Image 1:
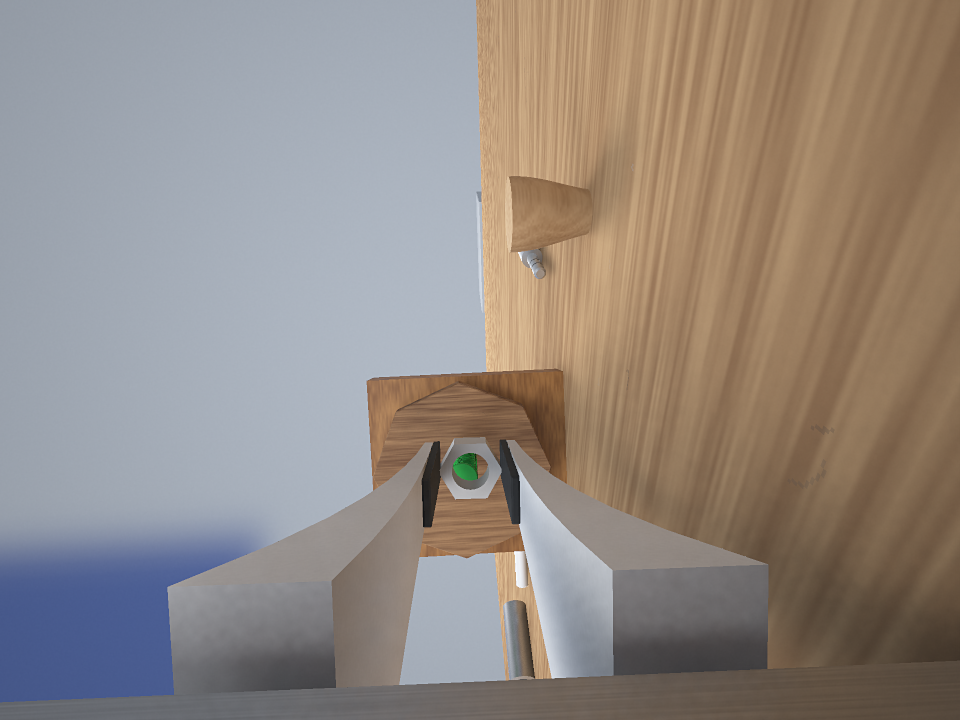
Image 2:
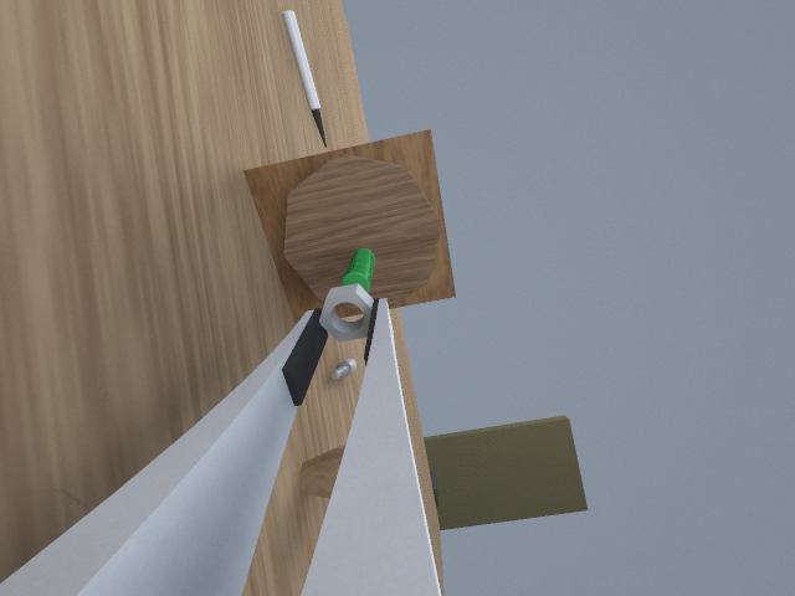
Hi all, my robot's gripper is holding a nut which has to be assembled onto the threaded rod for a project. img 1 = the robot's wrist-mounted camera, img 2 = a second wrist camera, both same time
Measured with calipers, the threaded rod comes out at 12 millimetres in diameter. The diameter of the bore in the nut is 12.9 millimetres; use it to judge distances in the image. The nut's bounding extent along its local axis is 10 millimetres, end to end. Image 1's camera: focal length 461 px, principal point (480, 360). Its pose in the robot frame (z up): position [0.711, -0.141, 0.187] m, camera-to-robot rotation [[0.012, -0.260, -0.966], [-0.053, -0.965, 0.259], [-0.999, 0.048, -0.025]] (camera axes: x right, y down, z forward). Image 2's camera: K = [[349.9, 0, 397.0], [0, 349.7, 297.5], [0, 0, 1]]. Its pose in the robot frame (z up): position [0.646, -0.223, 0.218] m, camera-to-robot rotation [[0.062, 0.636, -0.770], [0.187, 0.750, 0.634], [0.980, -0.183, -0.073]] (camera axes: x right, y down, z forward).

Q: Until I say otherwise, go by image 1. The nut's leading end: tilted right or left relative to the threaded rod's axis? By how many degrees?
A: 0 deg
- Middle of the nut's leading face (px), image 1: (470, 463)
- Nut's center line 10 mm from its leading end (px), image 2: (346, 317)
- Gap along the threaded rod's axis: 5 mm
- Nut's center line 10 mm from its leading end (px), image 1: (470, 471)
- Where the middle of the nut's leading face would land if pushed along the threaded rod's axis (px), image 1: (470, 459)
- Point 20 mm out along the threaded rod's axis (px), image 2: (349, 304)
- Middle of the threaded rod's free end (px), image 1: (462, 478)
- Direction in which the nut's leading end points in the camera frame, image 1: [-0.03, -0.05, 1.00]
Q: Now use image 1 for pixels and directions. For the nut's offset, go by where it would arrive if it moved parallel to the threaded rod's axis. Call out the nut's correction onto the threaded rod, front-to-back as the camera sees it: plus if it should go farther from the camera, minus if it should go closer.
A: +7 mm
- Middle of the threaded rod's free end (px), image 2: (355, 286)
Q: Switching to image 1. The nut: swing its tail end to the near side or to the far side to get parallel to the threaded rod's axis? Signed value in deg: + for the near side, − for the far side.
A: 0
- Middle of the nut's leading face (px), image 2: (350, 307)
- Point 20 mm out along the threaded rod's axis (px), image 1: (461, 496)
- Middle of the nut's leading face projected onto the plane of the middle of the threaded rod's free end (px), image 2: (351, 302)
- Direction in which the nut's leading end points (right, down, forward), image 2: [0.00, -0.37, 0.93]
